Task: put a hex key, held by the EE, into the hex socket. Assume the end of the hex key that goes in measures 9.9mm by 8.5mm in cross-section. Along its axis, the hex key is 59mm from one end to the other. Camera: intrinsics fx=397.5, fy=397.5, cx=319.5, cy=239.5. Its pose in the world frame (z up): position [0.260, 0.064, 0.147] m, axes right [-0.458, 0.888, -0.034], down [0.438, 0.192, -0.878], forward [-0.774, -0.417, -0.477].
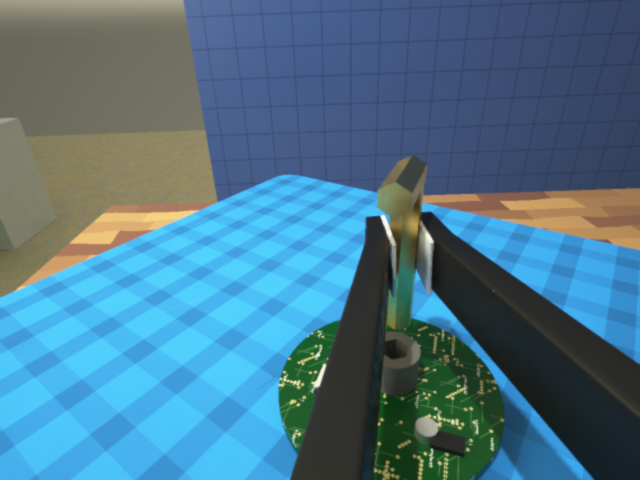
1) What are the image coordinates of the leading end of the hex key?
(397, 322)

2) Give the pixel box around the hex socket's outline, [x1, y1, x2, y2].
[380, 339, 408, 359]

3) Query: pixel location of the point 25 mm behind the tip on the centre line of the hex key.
(402, 261)

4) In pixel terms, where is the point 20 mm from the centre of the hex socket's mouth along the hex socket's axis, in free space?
(397, 302)

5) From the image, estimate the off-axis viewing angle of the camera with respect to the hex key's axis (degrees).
50

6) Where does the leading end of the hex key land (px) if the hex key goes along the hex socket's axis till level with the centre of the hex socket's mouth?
(396, 338)

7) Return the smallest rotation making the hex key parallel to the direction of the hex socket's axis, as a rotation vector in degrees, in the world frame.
[0, 0, 0]

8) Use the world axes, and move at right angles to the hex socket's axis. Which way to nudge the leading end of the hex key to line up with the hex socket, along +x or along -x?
+x

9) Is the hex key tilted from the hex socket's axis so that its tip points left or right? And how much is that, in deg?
0 deg

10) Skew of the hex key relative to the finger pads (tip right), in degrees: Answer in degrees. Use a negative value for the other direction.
-3

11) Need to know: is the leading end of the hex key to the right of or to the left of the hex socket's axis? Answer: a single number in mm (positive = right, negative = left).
0.5

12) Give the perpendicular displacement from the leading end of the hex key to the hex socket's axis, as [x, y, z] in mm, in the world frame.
[5.6, 1.0, 0.0]

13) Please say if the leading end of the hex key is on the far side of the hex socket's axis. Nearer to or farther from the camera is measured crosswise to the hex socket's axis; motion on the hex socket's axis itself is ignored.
yes

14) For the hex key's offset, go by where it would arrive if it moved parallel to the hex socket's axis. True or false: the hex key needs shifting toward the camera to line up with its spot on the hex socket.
True

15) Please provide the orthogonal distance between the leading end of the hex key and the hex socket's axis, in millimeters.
5.6
